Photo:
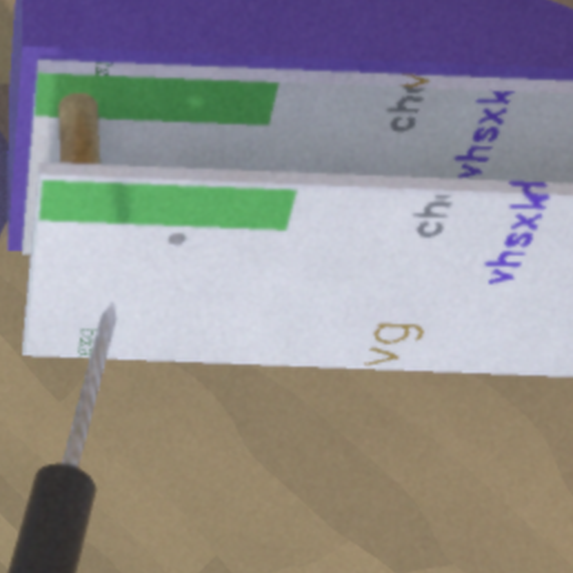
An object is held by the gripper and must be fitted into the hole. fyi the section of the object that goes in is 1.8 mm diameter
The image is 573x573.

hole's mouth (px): (177, 239)
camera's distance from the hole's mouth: 18.4 cm
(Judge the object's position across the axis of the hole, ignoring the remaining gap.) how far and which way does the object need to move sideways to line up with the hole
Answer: 8.2 mm right
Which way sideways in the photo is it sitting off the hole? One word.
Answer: left
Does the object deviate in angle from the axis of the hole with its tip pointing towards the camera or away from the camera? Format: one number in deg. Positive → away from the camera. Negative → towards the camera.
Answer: 7
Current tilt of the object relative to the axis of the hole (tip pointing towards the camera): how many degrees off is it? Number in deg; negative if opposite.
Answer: -7
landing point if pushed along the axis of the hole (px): (109, 243)
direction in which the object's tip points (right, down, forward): [0.24, -0.65, 0.72]
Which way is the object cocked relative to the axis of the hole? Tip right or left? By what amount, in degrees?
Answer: right, 12°
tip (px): (112, 302)
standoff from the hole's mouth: 9.7 mm
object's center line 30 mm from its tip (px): (62, 494)
